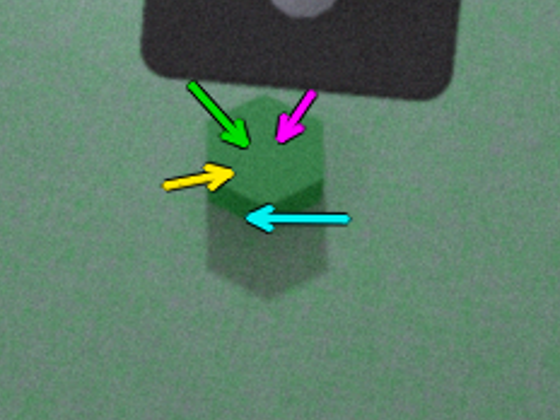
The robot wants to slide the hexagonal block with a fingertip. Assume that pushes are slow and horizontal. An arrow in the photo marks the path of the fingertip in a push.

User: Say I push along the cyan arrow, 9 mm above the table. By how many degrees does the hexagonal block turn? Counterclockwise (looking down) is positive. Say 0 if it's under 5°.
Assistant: -23
